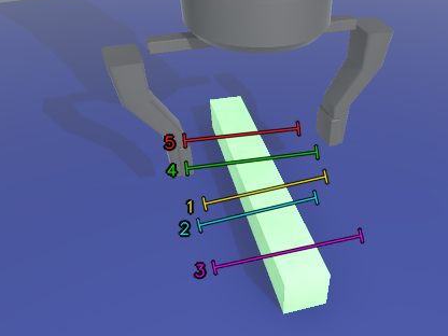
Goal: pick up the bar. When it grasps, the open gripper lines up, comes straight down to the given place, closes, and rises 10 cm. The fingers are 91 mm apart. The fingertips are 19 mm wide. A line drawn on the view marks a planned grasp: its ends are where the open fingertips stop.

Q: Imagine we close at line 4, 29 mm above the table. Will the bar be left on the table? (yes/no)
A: yes
